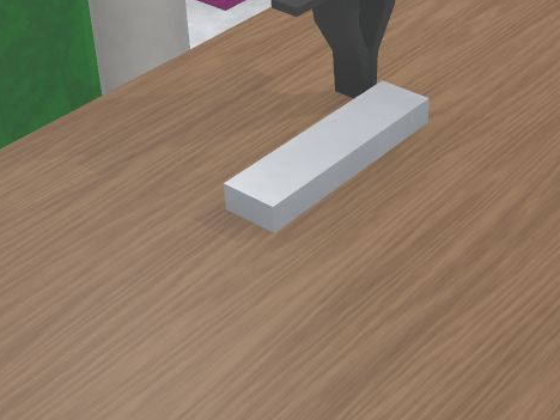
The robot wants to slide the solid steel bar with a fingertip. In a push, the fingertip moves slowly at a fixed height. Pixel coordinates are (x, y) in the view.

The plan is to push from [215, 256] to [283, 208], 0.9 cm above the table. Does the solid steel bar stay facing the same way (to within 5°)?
Yes
